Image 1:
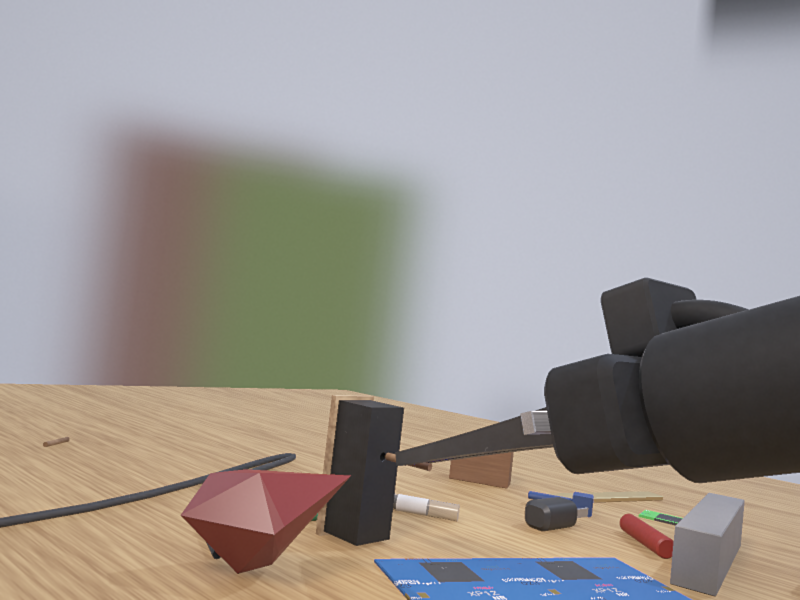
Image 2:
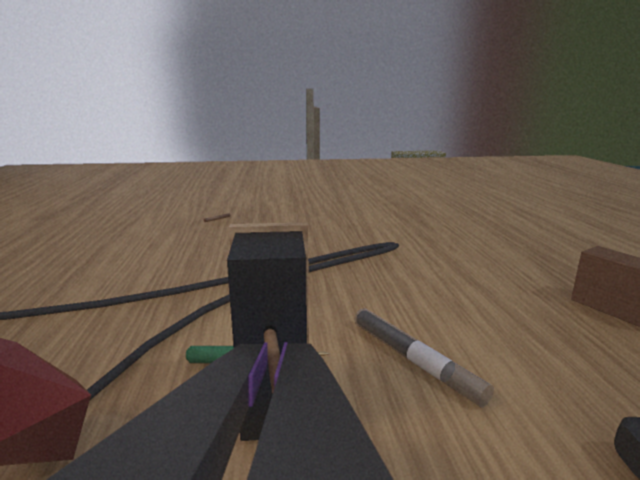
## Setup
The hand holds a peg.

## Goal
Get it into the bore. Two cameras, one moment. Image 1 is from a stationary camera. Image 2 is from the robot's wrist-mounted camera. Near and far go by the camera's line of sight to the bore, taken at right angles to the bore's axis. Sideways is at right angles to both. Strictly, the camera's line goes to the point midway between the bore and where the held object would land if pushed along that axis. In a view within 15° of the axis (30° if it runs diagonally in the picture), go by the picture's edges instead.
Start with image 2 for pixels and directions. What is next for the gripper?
Tilt the peg's tail end 6.5° left, pivoting on its leading end. Shift the peg 0.9 mm away from the camera. Then push it straight in.
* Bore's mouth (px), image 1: (383, 456)
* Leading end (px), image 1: (387, 456)
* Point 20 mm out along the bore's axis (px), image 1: (408, 464)
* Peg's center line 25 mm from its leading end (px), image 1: (422, 465)
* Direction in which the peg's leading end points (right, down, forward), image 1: [-0.78, -0.06, 0.62]
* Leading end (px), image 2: (269, 334)
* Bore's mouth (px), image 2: (270, 331)
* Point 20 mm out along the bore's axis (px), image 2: (268, 365)
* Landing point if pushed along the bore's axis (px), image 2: (270, 329)
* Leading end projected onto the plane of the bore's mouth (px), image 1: (383, 455)
